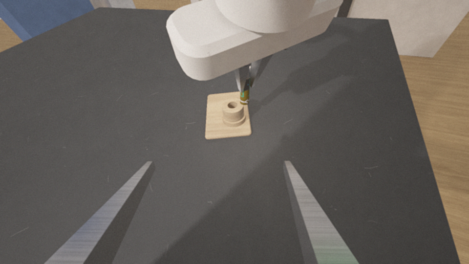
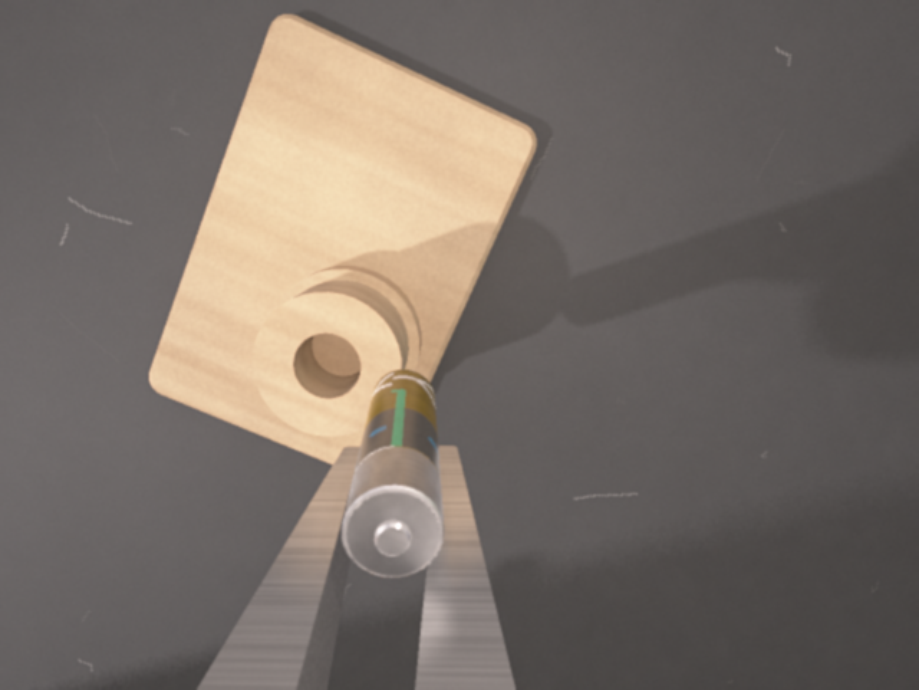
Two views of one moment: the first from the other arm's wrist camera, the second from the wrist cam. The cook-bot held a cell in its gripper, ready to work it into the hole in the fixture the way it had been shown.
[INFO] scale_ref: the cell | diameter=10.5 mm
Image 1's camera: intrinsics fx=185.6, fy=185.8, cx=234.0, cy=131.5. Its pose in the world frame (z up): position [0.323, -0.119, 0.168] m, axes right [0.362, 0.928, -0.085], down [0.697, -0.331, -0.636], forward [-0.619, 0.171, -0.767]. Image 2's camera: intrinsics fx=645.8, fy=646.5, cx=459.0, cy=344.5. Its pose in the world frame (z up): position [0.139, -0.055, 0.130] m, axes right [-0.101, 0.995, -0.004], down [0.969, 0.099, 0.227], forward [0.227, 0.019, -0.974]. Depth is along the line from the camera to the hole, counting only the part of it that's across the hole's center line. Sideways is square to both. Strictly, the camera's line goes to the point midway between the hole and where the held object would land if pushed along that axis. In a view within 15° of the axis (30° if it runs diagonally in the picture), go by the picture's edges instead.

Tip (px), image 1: (244,102)
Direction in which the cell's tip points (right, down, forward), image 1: [0.03, 0.66, 0.75]
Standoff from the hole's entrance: 2 mm
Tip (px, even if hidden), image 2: (403,398)
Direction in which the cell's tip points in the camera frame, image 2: [-0.06, -0.23, 0.97]
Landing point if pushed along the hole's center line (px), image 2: (404,395)
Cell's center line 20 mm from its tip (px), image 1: (244,87)
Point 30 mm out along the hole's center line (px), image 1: (229,83)
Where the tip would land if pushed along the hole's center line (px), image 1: (244,103)
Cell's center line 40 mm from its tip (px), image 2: (394,515)
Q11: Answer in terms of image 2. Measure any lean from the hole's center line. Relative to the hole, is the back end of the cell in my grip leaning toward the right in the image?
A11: Yes
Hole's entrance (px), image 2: (327,366)
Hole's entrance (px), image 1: (232,105)
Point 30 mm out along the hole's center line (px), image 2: (277,429)
